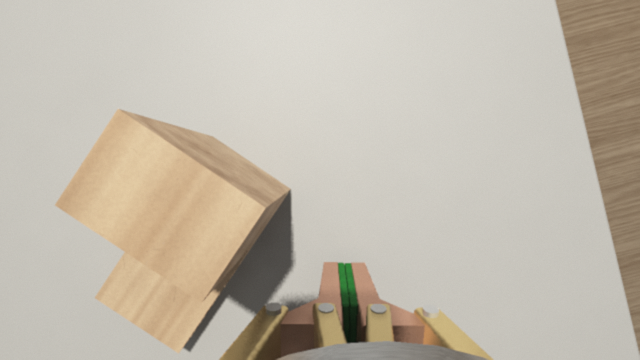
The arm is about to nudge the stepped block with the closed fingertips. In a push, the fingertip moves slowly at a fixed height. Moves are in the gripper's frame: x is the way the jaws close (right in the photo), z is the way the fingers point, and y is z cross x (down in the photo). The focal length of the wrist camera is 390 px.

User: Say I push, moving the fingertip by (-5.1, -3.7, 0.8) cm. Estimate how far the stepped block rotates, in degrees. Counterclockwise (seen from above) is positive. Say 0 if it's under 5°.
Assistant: 19

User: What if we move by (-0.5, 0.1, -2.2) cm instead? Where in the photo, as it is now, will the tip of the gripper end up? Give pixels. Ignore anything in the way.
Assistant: (331, 324)

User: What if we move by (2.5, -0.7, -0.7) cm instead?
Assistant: (412, 281)
